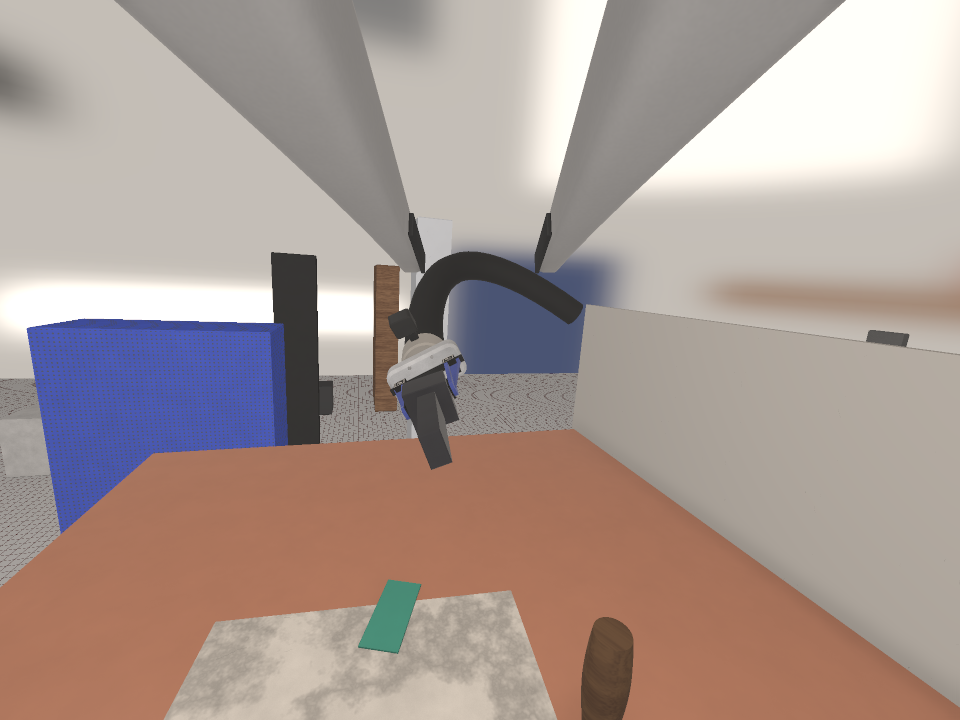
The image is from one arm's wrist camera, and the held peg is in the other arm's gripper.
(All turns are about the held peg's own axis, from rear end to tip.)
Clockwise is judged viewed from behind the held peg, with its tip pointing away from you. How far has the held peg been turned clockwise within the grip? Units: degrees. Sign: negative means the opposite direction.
-8
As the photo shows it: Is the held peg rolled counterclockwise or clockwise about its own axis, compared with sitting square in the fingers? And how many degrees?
clockwise, 8°
